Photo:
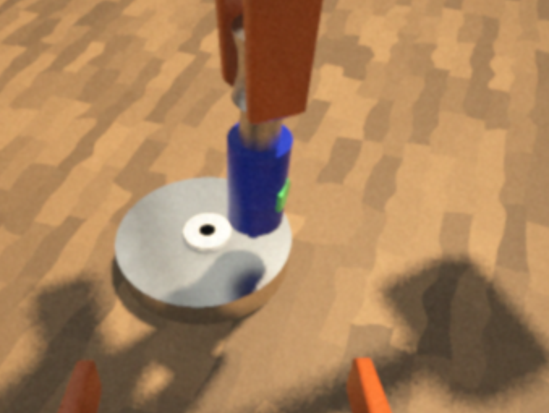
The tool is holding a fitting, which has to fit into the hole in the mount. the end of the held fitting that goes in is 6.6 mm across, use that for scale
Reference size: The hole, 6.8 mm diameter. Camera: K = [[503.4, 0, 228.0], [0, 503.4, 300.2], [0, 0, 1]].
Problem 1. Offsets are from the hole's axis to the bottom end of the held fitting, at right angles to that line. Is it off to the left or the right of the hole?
right

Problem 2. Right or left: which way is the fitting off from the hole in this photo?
It's off to the right.

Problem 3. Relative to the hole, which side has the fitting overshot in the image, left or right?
Right

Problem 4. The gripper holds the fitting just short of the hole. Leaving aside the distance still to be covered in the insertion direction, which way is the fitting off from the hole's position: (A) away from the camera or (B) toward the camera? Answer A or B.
B

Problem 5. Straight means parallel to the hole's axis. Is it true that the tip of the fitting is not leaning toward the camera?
Yes

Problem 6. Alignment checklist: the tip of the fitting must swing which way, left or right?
right

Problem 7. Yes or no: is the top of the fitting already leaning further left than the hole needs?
no

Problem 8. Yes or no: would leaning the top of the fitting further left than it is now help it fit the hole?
yes
